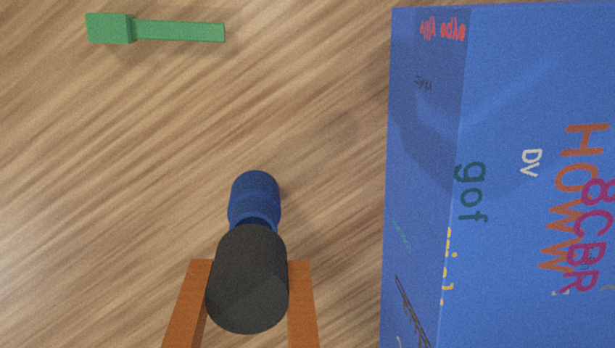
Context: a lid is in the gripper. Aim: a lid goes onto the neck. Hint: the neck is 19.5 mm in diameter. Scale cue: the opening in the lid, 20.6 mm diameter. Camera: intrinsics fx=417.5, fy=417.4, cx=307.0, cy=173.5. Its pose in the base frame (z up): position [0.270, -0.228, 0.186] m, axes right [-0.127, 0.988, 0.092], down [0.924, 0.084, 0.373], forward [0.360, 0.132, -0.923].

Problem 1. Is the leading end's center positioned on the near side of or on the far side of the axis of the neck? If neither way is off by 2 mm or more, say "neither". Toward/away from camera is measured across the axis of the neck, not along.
Near side
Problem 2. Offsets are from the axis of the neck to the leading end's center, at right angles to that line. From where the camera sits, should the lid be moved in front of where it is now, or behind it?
behind
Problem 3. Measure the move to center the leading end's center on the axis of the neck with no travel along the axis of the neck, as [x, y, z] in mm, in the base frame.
[5.1, 0.2, 0.0]
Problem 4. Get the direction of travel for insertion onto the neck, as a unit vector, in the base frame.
[0.00, 0.00, -1.00]
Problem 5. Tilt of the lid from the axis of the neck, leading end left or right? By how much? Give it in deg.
1 deg right
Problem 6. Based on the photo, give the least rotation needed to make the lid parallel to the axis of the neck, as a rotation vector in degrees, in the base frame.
[-1, 1, 0]
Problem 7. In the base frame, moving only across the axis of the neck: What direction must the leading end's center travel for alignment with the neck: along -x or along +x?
+x
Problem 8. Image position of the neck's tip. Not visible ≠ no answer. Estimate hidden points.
(253, 234)
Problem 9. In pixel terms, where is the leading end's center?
(251, 254)
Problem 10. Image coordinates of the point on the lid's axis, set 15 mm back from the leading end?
(249, 280)
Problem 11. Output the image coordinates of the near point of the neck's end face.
(254, 212)
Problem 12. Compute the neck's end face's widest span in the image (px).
49
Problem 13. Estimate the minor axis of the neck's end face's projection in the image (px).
43
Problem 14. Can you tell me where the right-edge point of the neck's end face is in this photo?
(277, 235)
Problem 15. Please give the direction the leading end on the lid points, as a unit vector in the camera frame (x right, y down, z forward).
[-0.07, -0.36, 0.93]
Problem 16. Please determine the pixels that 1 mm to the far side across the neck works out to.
2.2
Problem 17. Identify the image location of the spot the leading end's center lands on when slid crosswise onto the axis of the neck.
(251, 267)
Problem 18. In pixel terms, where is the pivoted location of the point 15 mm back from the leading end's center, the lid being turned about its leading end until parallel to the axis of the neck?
(250, 281)
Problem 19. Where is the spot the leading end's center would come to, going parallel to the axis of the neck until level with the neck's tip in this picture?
(253, 222)
